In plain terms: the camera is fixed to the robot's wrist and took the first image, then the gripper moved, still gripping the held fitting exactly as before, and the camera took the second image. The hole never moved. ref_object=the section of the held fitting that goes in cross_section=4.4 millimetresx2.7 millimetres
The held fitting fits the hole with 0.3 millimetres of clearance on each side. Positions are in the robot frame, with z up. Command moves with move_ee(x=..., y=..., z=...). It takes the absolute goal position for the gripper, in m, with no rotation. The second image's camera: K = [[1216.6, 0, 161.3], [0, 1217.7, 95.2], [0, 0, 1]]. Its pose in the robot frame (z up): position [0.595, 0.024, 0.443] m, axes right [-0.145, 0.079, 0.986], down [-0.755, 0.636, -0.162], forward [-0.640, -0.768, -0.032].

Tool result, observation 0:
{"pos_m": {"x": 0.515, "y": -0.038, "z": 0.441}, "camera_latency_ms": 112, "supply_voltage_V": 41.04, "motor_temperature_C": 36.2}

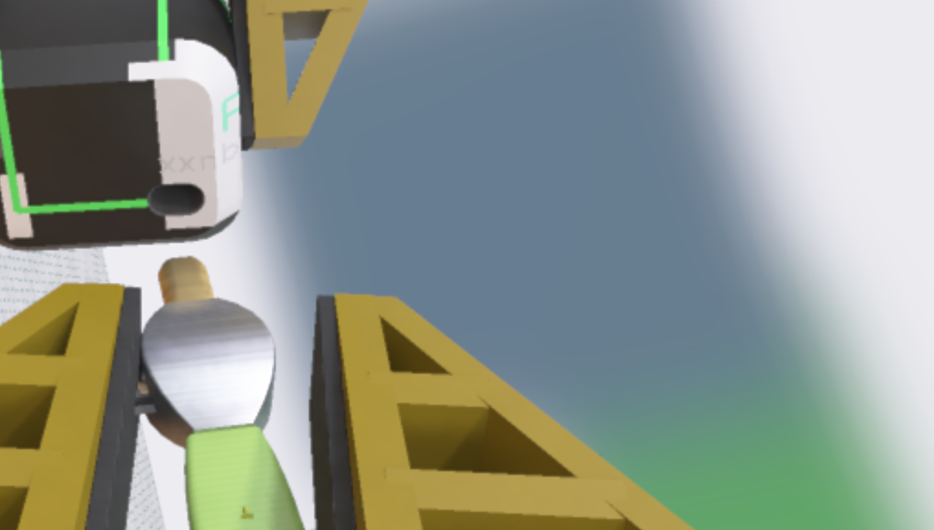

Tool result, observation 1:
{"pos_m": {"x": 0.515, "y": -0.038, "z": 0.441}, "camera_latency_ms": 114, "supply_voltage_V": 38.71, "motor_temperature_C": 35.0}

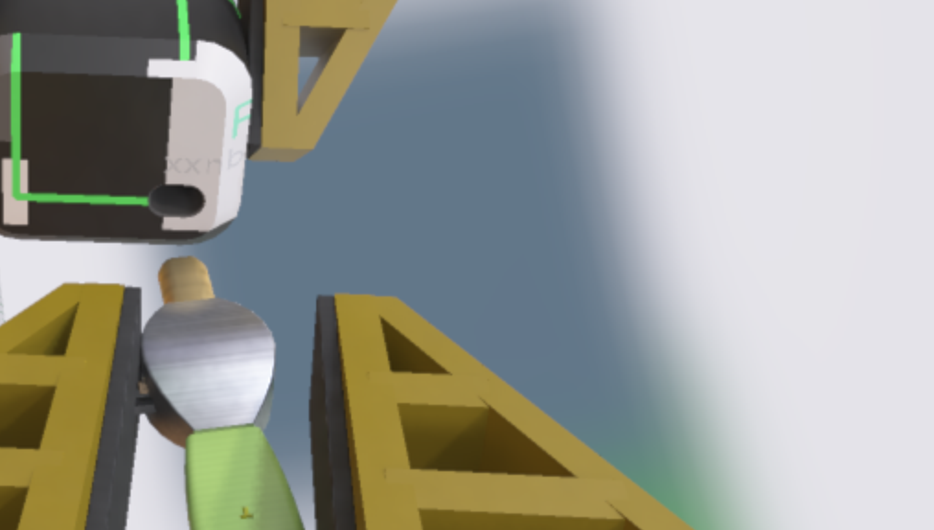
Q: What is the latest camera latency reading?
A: 114 ms
